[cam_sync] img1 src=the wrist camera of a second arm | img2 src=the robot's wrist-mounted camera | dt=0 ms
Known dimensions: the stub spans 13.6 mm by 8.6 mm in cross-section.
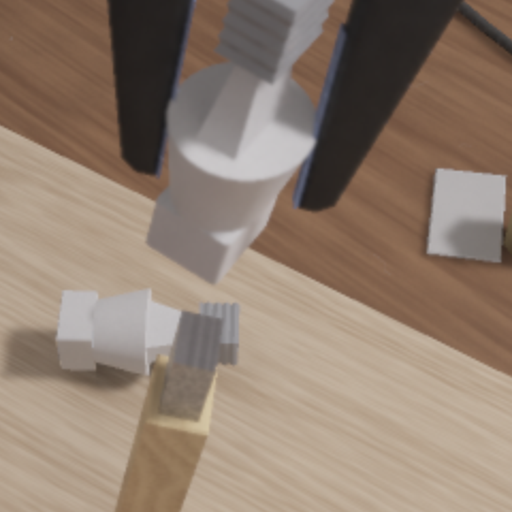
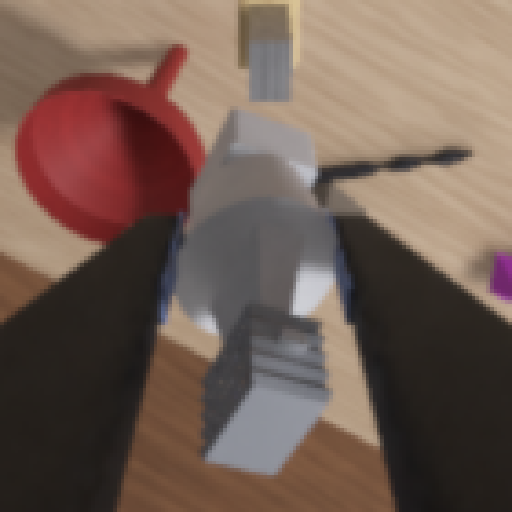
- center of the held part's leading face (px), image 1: (206, 233)
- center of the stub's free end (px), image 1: (198, 340)
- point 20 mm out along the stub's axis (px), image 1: (220, 272)
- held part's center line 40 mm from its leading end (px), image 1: (266, 48)
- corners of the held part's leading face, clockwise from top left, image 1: (199, 181), (268, 223), (214, 288), (142, 244)
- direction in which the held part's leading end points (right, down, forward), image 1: [-0.22, 0.49, 0.84]
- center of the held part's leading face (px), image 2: (249, 164)
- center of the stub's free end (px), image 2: (270, 72)
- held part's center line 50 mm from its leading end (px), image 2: (263, 409)
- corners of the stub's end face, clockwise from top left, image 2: (248, 41), (292, 41), (290, 101), (249, 101)
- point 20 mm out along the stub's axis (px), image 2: (273, 126)
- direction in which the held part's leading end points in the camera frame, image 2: [-0.04, -0.60, 0.80]
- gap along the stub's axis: 3.01 cm
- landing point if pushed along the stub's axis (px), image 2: (247, 78)
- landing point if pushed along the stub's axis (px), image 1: (175, 340)
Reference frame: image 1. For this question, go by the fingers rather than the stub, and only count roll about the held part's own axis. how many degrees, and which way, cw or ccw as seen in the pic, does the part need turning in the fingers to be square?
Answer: 23.5° ccw
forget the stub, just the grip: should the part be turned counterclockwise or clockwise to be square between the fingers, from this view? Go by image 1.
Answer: counterclockwise
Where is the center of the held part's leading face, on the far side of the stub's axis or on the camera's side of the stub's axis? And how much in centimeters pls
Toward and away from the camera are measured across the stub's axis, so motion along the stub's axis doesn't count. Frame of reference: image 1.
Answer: camera's side, 0.18 cm
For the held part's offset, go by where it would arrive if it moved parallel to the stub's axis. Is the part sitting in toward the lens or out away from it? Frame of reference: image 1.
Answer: in
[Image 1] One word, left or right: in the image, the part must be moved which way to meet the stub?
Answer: right
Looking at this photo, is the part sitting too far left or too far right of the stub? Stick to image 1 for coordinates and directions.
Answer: It's sitting too far left.
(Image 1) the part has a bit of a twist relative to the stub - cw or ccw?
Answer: cw
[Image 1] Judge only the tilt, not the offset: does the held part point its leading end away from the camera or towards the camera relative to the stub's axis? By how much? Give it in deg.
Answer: away, 0.5°
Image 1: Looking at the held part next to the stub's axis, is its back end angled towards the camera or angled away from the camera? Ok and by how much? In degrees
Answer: towards, 0.5°
